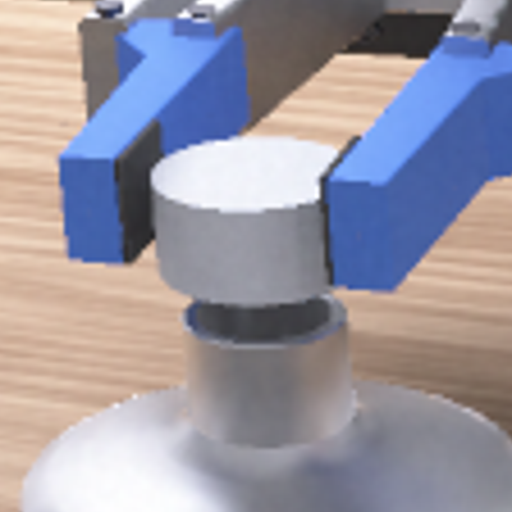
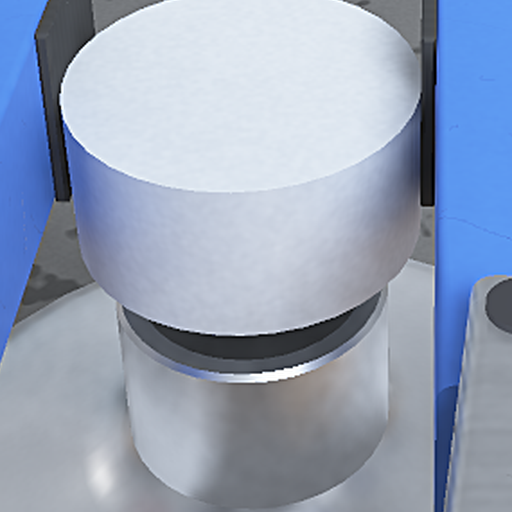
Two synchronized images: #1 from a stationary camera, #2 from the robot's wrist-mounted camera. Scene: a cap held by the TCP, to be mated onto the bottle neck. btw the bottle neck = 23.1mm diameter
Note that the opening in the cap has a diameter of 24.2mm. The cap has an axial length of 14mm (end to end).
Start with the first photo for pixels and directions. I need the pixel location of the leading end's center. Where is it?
[259, 267]
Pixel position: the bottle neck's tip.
[263, 312]
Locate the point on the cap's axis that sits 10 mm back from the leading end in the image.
[254, 200]
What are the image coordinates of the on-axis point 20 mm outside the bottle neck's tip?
[254, 178]
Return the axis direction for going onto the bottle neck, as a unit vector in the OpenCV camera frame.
[0.10, 0.98, 0.19]
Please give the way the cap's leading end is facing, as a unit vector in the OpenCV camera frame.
[0.10, 0.98, 0.19]
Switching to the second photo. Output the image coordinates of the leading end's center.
[251, 220]
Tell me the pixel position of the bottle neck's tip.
[252, 281]
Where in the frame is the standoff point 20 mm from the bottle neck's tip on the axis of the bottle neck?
[239, 88]
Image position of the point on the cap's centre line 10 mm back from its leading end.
[244, 122]
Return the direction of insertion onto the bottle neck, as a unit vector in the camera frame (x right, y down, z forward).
[0.00, 0.84, 0.54]
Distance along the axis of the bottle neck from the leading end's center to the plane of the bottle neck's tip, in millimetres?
7 mm
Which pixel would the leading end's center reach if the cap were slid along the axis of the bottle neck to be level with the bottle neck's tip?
[255, 282]
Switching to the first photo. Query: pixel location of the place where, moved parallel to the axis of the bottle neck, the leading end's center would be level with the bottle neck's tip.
[262, 312]
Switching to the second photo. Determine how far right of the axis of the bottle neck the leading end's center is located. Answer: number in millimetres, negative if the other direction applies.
0
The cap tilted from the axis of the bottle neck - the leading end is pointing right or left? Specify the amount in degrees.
0.0°
